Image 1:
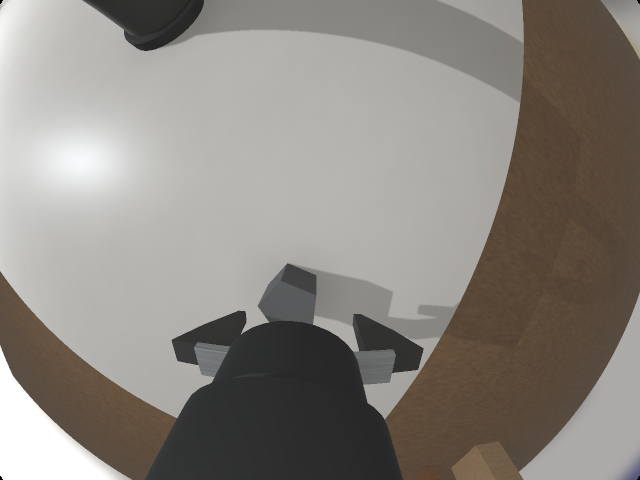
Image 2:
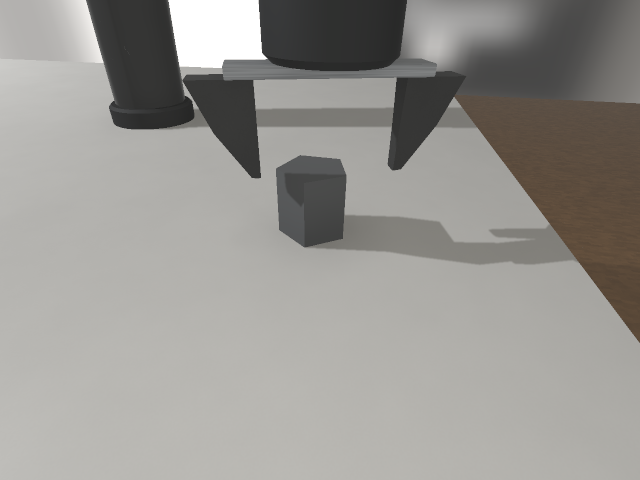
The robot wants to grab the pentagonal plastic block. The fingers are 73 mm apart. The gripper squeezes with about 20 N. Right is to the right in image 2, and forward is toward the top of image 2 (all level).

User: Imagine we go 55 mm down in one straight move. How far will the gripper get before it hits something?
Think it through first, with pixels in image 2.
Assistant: Path of the gripper's tip: (327, 171) to (324, 252)
Height above the table: 41 mm to -14 mm
After 42 mm, a finger hits the table at (261, 236).
Answer: About 42 mm
